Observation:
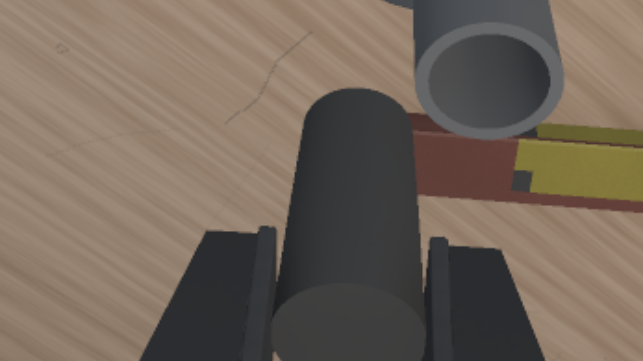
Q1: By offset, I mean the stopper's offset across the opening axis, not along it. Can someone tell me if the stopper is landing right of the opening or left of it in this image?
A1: It's landing left of it.
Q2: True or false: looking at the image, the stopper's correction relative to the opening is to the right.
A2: True
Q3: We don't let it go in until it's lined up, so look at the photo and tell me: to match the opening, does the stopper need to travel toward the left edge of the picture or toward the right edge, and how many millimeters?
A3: Toward the right edge, 13.9 mm
